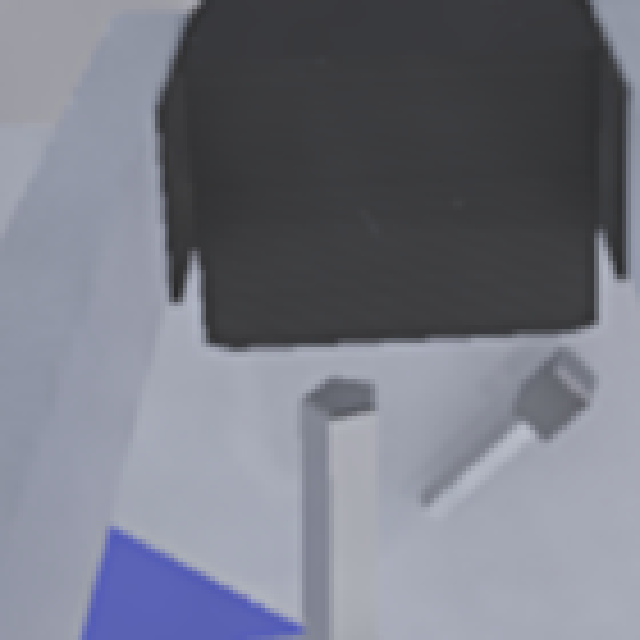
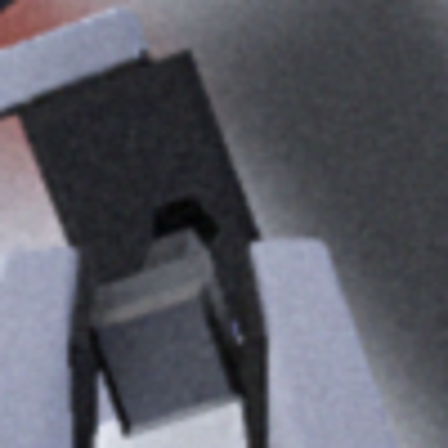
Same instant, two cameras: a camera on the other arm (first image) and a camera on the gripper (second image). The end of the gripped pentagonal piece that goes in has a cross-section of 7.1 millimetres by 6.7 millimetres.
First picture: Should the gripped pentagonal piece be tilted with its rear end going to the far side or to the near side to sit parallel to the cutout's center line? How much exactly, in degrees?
Far side, 1.7 degrees
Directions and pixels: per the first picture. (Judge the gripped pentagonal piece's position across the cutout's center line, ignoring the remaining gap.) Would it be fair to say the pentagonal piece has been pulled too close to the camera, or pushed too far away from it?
pulled
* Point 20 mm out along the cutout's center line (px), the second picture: (180, 250)
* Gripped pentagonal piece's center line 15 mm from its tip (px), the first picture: (343, 541)
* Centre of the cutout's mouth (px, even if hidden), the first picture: (359, 277)
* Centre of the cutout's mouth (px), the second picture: (182, 230)
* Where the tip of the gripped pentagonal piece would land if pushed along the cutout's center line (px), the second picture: (181, 249)
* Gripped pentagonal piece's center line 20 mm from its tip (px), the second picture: (174, 295)
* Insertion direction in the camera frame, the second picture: [-0.04, -0.10, 0.99]
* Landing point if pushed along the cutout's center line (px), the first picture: (336, 283)
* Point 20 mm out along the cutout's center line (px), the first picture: (368, 474)
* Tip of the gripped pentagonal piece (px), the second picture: (180, 260)
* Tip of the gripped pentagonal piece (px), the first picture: (342, 394)
